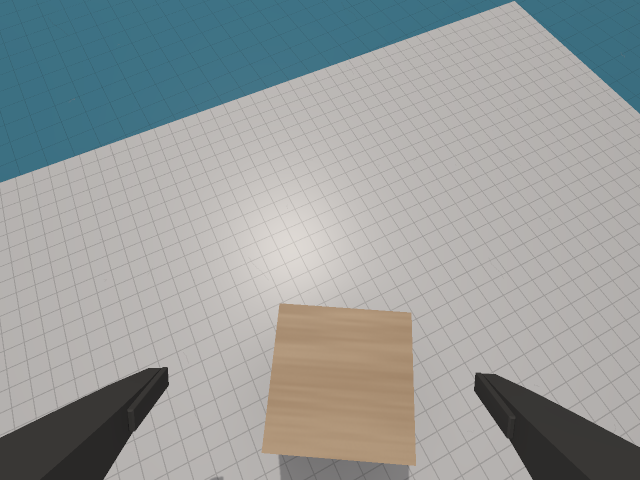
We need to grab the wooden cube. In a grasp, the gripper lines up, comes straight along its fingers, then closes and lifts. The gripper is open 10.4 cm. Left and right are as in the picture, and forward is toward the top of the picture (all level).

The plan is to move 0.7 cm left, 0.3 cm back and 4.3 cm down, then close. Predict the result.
It's held firmly, and lifts cleanly.

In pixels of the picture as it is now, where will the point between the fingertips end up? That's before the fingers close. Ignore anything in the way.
(305, 394)

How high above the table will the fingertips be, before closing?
3.5 cm

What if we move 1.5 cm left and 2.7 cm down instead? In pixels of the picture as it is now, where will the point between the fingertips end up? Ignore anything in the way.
(282, 384)

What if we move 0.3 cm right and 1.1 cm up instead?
(331, 375)

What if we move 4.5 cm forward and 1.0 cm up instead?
(320, 244)

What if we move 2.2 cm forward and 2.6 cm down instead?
(320, 329)

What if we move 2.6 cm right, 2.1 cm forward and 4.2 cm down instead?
(377, 338)

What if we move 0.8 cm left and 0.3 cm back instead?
(298, 388)

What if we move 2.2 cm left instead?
(255, 378)
